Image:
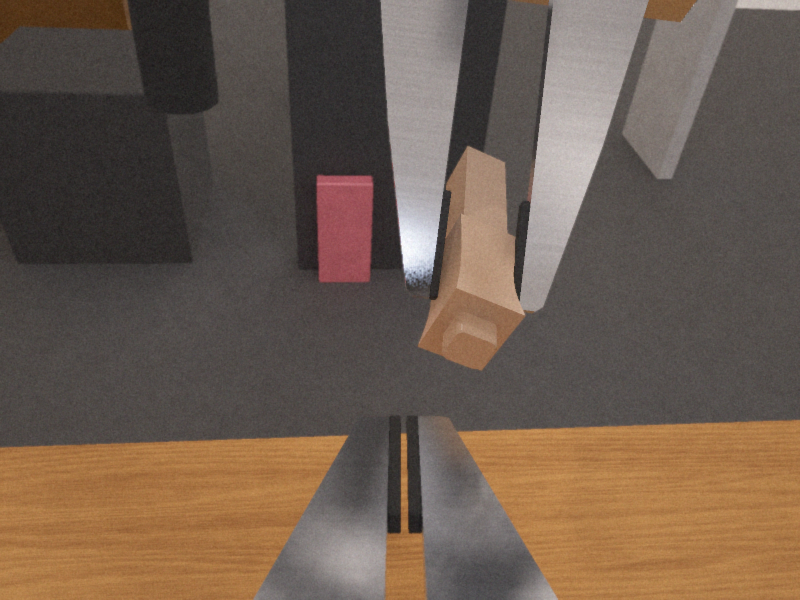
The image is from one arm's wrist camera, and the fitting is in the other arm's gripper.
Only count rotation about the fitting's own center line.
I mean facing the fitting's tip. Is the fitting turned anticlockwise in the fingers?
No

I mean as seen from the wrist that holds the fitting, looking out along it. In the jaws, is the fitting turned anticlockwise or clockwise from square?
Anticlockwise
